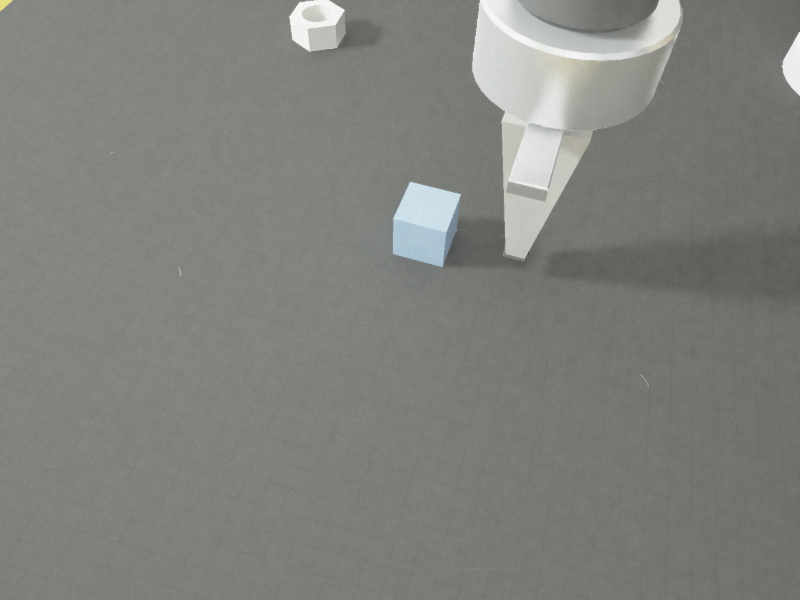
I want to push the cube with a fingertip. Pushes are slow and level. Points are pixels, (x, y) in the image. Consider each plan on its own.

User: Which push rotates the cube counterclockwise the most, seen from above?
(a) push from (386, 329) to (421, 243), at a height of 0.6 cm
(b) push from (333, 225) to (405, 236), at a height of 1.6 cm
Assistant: (b)

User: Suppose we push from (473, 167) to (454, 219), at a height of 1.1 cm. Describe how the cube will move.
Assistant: It slides, and turns clockwise by about 20° (seen from above).

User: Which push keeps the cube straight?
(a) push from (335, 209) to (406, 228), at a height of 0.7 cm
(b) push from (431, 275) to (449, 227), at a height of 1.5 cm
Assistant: (a)

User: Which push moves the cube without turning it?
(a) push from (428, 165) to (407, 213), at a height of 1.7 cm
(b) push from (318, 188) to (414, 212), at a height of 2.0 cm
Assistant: (b)
